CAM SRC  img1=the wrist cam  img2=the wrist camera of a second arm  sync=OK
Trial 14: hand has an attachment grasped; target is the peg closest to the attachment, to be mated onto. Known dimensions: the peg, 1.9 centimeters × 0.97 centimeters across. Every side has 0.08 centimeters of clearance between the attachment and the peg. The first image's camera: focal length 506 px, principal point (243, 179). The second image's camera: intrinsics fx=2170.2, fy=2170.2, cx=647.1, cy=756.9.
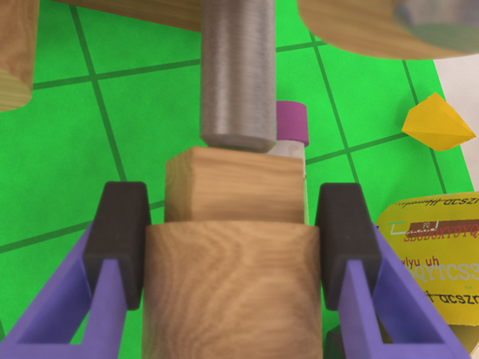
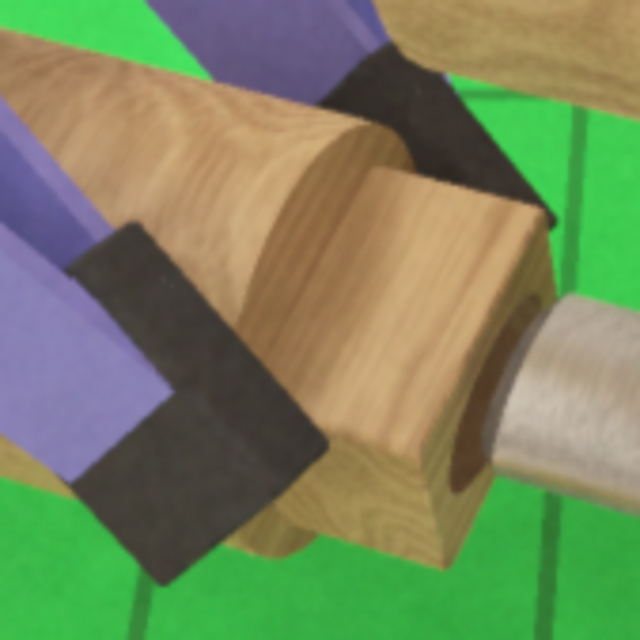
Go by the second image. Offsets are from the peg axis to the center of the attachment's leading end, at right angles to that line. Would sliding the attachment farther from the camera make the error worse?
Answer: Yes
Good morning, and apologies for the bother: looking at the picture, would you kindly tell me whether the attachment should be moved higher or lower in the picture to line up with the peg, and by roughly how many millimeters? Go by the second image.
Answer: Higher, by 1.6 mm
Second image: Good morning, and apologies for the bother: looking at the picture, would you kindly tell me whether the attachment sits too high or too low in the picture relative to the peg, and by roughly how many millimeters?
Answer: Too low, by 1.6 mm
